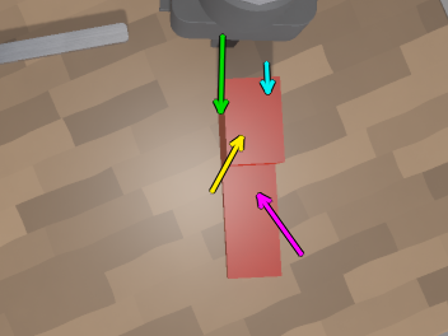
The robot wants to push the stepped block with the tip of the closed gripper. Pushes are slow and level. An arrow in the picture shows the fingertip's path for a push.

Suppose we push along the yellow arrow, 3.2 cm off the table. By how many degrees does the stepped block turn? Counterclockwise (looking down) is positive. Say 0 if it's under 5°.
-8

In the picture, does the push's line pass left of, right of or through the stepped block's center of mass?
Left of it

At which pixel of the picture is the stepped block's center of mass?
(249, 146)

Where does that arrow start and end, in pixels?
From (212, 191) to (241, 137)
